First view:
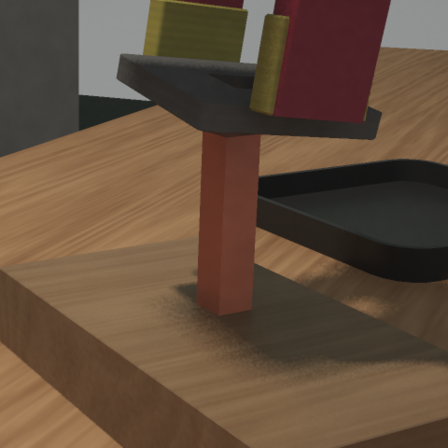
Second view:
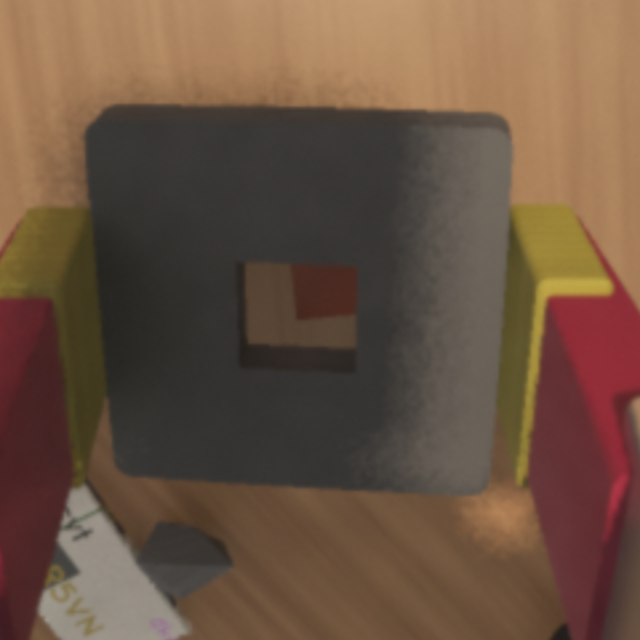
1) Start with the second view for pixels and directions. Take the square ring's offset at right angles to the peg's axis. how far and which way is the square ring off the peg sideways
3.7 mm left
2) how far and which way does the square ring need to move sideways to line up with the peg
3.7 mm right
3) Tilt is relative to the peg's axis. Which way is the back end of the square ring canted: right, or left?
It's canted left.
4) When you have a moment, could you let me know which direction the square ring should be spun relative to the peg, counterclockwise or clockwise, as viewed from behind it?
Counterclockwise
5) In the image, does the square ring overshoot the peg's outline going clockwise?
Yes.
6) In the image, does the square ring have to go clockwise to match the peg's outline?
No.
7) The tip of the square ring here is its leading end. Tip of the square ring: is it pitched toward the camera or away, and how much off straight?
Toward, 6.4°
